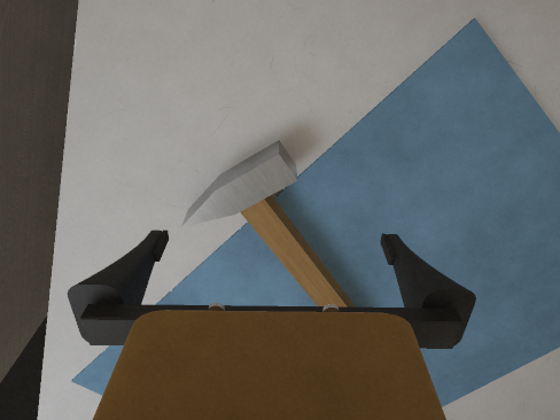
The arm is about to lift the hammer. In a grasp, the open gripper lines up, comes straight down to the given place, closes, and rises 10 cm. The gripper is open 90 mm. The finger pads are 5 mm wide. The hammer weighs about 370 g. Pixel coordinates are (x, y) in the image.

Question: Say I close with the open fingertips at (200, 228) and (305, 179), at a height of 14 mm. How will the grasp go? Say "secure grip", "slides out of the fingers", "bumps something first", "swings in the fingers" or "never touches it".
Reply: secure grip
